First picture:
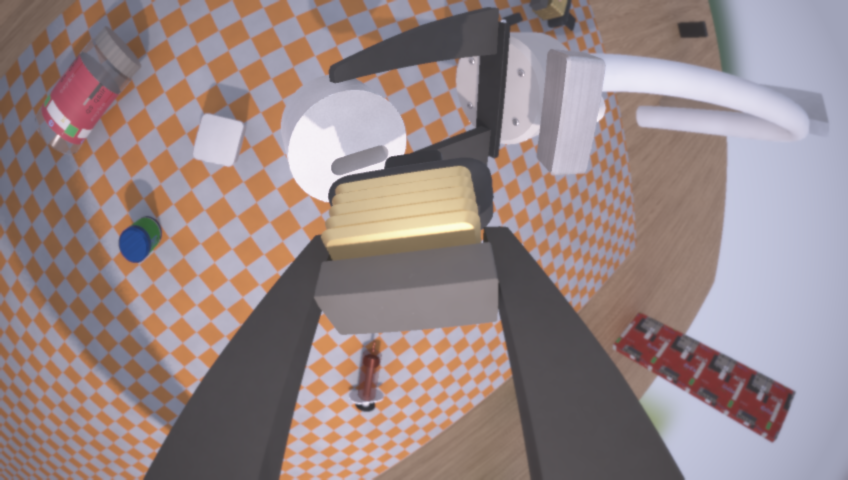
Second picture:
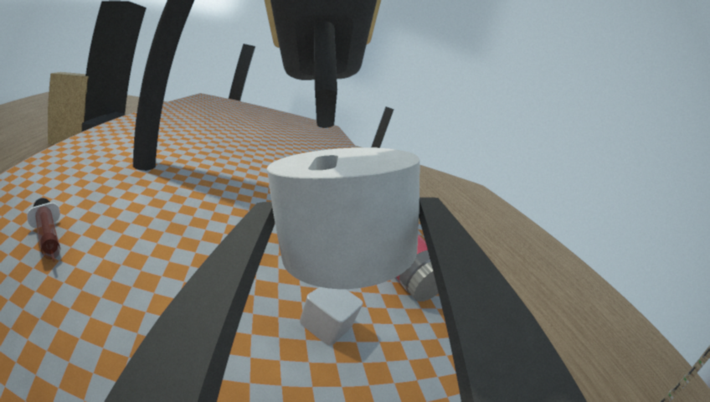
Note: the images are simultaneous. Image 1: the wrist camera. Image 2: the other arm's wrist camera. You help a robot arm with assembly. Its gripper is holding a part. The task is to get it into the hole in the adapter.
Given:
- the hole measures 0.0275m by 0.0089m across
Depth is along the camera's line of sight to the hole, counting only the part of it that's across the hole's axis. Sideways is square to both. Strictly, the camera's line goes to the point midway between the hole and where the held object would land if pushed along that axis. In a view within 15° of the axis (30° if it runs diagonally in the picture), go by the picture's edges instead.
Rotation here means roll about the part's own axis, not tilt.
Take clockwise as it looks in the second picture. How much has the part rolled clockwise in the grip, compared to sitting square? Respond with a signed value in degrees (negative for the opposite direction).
7
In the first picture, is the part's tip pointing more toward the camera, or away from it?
Away
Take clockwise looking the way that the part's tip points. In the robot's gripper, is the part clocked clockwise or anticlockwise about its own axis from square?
Anticlockwise
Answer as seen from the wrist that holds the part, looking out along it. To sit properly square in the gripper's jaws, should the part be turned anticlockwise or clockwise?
Clockwise
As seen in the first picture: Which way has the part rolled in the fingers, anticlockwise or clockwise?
Anticlockwise
